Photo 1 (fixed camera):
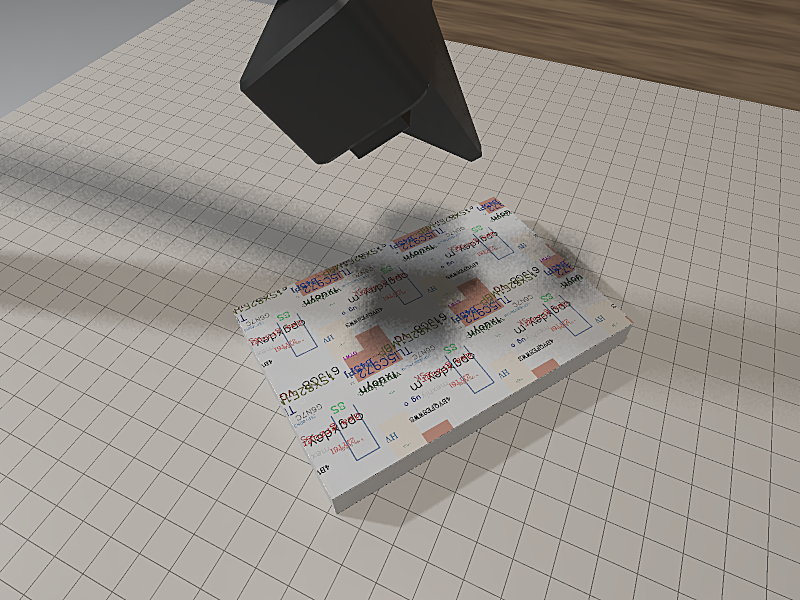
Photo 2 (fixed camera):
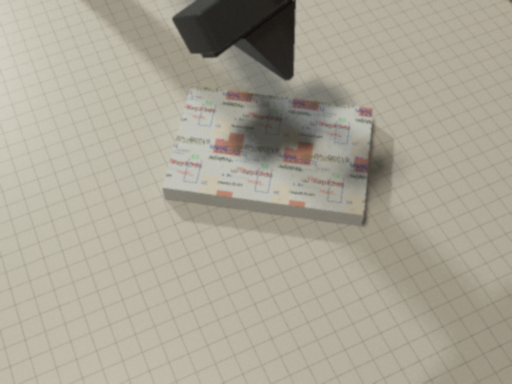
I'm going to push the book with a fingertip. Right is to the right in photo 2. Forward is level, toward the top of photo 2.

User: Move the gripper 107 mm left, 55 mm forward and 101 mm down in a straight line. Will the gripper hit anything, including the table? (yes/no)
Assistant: no
